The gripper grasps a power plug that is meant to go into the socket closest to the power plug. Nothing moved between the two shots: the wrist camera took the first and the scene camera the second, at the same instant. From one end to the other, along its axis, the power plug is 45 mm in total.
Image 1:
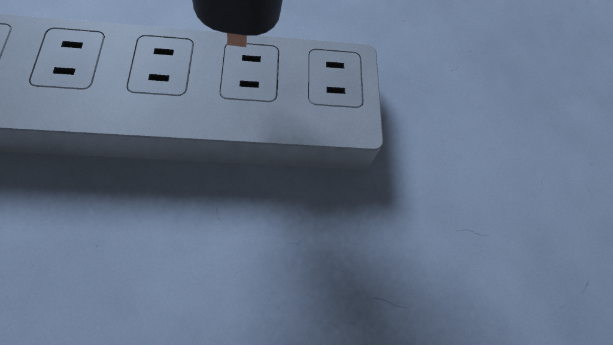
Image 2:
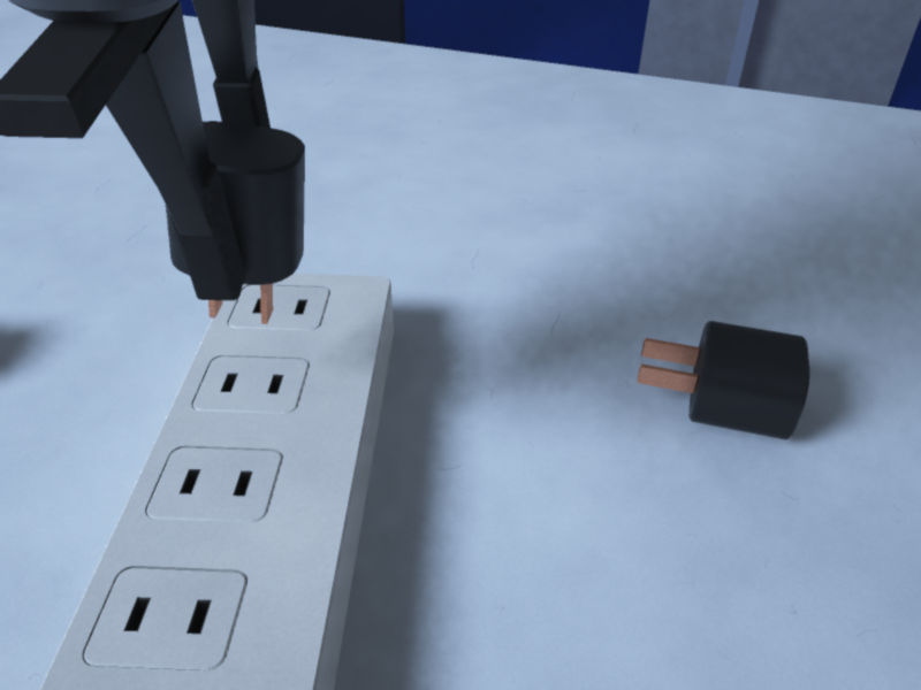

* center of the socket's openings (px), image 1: x=250, y=71
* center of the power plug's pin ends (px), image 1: x=238, y=28
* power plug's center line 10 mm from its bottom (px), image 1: x=238, y=9
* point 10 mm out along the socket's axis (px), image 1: x=249, y=55
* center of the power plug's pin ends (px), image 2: x=241, y=314
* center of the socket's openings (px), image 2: x=252, y=383
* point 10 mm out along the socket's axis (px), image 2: x=246, y=355
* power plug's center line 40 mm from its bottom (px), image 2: x=235, y=164
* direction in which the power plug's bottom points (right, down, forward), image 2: [-0.13, 0.81, 0.58]
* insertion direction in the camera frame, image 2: [-0.01, 0.77, 0.63]
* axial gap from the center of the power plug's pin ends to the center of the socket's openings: 26 mm
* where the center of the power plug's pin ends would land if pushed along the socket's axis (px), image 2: x=257, y=391
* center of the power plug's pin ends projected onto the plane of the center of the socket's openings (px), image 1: x=241, y=75
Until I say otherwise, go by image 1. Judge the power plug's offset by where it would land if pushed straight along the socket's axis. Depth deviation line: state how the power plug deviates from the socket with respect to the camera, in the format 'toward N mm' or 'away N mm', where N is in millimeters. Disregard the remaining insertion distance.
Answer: toward 2 mm
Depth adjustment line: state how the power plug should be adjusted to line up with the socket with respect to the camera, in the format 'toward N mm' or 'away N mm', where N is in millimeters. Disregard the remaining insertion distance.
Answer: away 2 mm
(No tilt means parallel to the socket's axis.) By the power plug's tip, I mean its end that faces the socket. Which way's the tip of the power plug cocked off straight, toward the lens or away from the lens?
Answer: Away
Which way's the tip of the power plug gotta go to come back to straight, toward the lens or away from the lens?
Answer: Toward
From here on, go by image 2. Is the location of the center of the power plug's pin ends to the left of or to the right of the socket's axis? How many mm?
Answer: right, 1 mm
